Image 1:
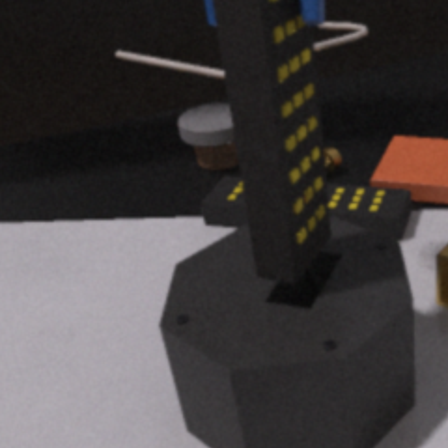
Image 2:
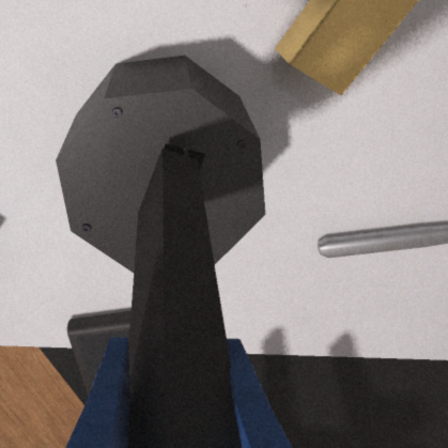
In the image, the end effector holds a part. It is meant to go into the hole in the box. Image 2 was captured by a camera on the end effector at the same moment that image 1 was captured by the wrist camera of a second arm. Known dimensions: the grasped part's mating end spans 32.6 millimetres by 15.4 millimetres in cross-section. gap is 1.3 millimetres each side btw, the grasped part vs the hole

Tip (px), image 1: (296, 258)
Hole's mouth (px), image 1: (305, 277)
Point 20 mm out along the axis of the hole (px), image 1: (300, 232)
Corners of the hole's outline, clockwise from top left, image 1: (301, 248), (343, 254), (310, 309), (264, 301)
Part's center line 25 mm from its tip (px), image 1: (289, 202)
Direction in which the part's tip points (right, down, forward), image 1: [0.03, 0.86, 0.51]
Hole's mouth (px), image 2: (174, 183)
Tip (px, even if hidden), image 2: (167, 184)
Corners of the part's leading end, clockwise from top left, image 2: (164, 150), (192, 159), (169, 217), (142, 208)
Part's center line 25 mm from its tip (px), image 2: (168, 219)
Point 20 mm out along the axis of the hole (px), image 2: (175, 209)
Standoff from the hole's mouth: 6.5 mm
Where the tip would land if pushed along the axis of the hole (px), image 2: (166, 176)
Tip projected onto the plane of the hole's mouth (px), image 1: (297, 272)
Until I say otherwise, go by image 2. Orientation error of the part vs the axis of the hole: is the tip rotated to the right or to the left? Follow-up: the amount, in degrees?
0°
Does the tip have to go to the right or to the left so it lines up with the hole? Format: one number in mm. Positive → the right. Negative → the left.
3.2
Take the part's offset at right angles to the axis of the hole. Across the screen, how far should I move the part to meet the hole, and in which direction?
3.2 mm to the right
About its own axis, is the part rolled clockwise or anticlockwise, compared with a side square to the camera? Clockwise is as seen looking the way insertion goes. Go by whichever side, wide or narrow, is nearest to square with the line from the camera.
Clockwise
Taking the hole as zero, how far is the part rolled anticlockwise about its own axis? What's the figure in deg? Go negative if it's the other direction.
-3
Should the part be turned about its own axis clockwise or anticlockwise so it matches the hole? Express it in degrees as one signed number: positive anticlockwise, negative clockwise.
3
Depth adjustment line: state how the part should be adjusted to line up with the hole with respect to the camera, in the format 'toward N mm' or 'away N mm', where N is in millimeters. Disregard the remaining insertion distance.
away 3.1 mm
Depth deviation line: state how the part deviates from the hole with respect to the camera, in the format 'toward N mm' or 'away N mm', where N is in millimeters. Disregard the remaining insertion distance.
toward 3.1 mm
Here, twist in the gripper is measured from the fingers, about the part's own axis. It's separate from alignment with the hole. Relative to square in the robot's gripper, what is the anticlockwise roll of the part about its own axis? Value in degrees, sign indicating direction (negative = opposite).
-21
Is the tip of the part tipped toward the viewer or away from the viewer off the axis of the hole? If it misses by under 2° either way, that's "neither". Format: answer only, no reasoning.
neither
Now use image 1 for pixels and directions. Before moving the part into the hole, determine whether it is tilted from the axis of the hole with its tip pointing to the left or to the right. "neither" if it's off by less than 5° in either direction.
neither
